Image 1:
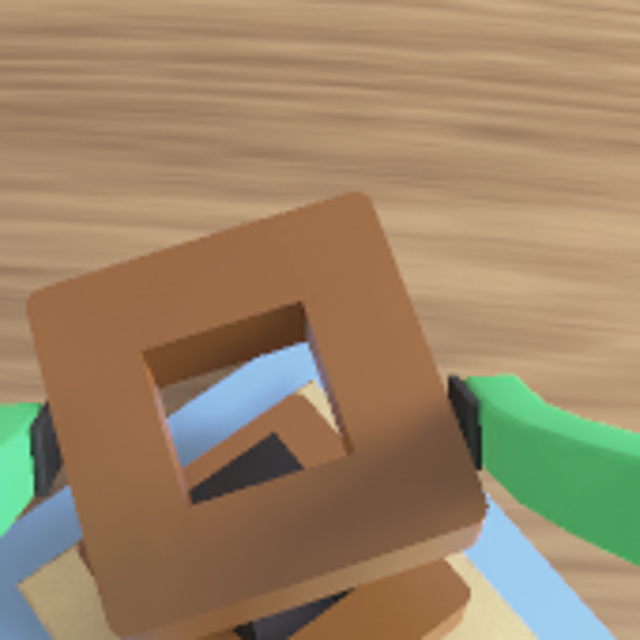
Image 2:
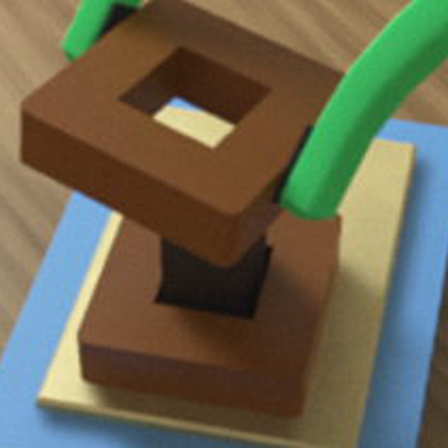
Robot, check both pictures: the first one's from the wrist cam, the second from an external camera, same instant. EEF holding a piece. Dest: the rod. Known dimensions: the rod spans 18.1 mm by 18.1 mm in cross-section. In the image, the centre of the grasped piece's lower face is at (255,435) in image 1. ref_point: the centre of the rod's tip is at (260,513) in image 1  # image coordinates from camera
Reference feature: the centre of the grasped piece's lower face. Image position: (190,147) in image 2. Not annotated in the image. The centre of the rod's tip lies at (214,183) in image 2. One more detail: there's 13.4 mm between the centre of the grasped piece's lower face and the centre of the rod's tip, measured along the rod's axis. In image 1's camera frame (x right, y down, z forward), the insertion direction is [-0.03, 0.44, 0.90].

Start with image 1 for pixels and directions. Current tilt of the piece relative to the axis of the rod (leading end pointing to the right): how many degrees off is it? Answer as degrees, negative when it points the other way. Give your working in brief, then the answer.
Leading end at (255,435)
10 mm back along its center line: (247,410)
If it were straight, that would be at (250,402)
The difference has a component of 3.6 px to the left
At about 8.02 px/mm, that's 3.6 / 8.02 = 0.4 mm
Its rear end leans asin(0.4 / 10) = 2° that way, so its leading end points to the right
Final answer: 2

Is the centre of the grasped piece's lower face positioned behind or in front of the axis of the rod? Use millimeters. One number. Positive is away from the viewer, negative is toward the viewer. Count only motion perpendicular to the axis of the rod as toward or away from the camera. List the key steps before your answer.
Image 1: leading end at (255,435), rod at (260,513)
Image 2: leading end at (190,147), rod at (214,183)
Let g be the gap along the axis, d the offset away from image 1's camera, and s the offset to the right in image 1
s ≈ 0.9 mm
In image 1 it looks 10.2 mm out along the axis: 0.36 g + 0.93 d - 0.01 s = 10.2
In image 2 it looks 6.9 mm out along the axis: 0.71 g - 0.52 d + 0.47 s = 6.9
Solving: g = 13.4 mm, d = 5.8 mm
Final answer: 5.8

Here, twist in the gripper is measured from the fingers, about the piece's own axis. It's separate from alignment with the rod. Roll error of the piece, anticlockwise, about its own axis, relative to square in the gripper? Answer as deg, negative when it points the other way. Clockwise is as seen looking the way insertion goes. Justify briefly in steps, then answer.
Across its leading end, its midline runs from (86,489) to (423,382)
Square in the fingers, that would run from (81,450) to (432,420)
So it's rolled about 14° anticlockwise
Final answer: 14

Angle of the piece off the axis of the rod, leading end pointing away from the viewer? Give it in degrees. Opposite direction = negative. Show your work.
Leading end at (255,435)
10 mm back along its center line: (247,410)
If it were straight, that would be at (250,402)
The difference has a component of 6.6 px toward the viewer
At about 7.22 px/mm, that's 6.6 / 7.22 = 0.9 mm
Its rear end leans asin(0.9 / 10) = 5° that way, so its leading end points away from the viewer
Final answer: 5

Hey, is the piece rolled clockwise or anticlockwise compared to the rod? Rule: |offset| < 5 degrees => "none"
Clockwise
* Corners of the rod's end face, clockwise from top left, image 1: (172,502), (274,431), (351,524), (247,599)
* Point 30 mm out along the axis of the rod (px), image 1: (246,423)
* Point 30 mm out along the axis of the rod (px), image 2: (213,69)
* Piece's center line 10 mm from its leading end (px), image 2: (194,107)
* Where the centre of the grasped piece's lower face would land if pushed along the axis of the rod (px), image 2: (191,197)
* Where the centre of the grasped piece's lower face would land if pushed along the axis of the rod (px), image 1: (261,474)

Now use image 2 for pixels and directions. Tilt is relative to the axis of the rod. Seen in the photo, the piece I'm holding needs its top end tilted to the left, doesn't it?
Yes
